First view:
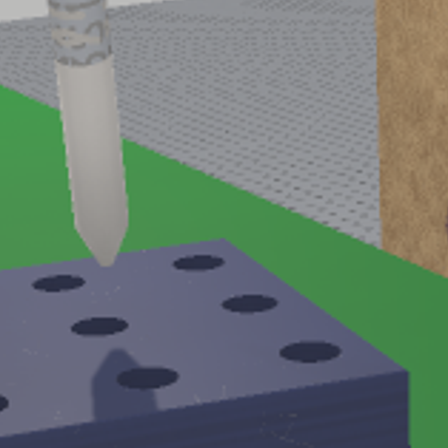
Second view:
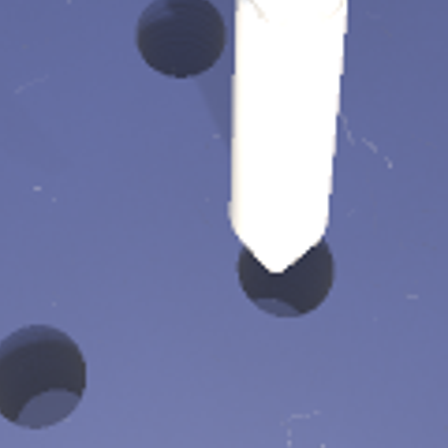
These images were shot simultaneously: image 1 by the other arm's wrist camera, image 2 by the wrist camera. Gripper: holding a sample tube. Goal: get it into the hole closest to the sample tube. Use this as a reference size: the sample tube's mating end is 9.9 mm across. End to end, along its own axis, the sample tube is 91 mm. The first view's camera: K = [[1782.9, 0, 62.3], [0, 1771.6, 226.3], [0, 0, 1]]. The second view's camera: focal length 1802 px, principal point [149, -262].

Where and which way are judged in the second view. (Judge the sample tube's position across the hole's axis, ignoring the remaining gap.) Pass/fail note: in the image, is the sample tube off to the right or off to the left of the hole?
Off to the left
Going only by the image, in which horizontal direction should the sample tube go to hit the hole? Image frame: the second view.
Rightward
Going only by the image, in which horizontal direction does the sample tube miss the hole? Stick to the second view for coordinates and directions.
Leftward
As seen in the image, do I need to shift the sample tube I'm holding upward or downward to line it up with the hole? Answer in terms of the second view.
upward
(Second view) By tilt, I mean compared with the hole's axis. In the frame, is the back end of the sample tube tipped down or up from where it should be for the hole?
up
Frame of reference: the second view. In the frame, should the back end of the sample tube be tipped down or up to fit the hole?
down
